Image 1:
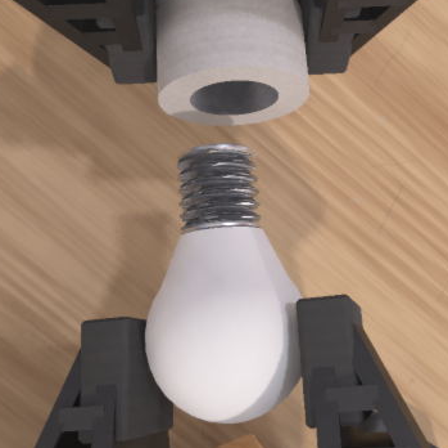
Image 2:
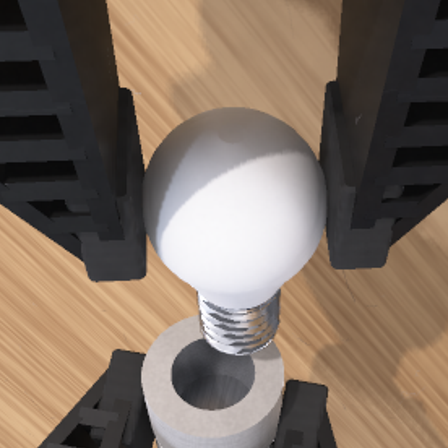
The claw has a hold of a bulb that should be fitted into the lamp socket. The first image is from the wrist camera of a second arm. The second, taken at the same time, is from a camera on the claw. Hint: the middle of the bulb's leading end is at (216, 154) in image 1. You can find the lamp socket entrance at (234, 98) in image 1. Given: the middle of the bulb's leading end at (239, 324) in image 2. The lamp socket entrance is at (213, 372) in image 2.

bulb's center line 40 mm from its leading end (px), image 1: (233, 398)
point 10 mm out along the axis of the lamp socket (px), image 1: (238, 155)
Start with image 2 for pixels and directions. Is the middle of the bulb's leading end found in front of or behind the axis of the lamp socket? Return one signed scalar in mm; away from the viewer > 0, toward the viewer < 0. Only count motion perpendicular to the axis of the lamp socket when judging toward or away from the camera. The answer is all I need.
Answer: 5.1
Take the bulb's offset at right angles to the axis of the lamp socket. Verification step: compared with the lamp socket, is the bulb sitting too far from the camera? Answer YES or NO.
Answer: YES
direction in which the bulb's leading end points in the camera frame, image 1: [-0.09, -0.96, 0.26]
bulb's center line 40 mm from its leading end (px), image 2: (233, 153)
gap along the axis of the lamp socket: 7.5 mm
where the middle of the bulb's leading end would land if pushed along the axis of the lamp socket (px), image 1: (213, 113)
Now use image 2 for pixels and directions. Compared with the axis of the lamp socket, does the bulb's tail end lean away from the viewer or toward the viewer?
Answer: away
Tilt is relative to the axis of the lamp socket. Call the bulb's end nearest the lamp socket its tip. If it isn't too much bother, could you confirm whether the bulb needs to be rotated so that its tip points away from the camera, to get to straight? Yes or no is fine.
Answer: Yes
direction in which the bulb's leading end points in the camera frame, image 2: [-0.03, 0.55, 0.84]
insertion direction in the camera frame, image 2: [-0.04, 0.51, 0.86]
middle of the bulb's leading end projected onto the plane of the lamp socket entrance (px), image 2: (240, 346)
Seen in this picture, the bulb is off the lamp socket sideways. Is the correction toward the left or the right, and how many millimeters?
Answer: Toward the left, 5.2 mm
